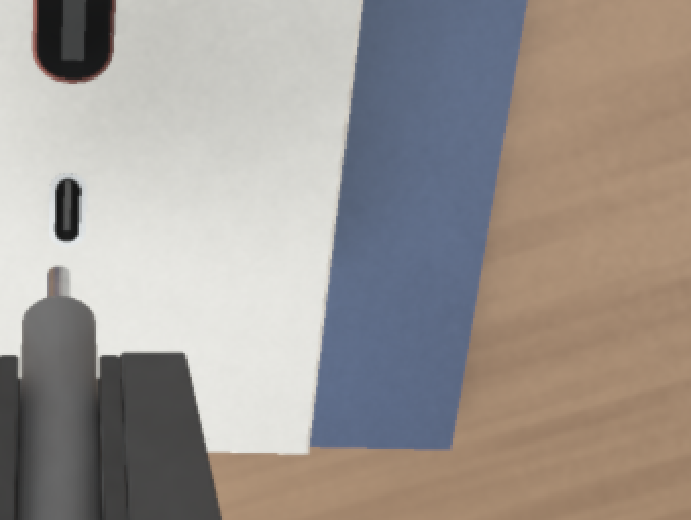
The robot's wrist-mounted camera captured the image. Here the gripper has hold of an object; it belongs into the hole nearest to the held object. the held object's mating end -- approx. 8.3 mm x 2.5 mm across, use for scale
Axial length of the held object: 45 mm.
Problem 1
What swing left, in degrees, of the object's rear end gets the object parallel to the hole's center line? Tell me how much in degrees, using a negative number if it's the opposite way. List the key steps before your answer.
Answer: Tip at (59, 293)
20 mm back along its center line: (59, 452)
If it were straight, that would be at (58, 433)
The difference has a component of 0.8 px right
At about 10.83 px/mm, that's 0.8 / 10.83 = 0.1 mm
Its rear end leans asin(0.1 / 20) = 0° that way
Answer: 0

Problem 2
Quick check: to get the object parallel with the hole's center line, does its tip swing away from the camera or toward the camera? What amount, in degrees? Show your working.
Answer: If it were straight, the object would be seen about 38° from end-on
It's seen about 45° from end-on
Its rear end leans 45 - 38 = 7° away from the camera, so its tip points toward the camera
Answer: away, 7 degrees

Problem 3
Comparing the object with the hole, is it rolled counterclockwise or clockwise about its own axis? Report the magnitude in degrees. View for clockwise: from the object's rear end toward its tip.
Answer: counterclockwise, 1 degree

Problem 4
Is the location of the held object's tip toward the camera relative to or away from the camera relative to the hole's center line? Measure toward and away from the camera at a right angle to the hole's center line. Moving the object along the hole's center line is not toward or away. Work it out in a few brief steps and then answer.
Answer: Tip at (59, 293), hole at (67, 210)
Gap along the axis ≈ 15.8 mm
Pushed straight in, it lands at (59, 204)
Its miss has a component of 5.6 px toward the camera
Scale that way ≈ 7.28 px/mm
Offset = 5.6 / 7.28 = 0.8 mm
Answer: toward

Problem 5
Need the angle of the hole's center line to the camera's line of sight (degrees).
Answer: 35 degrees
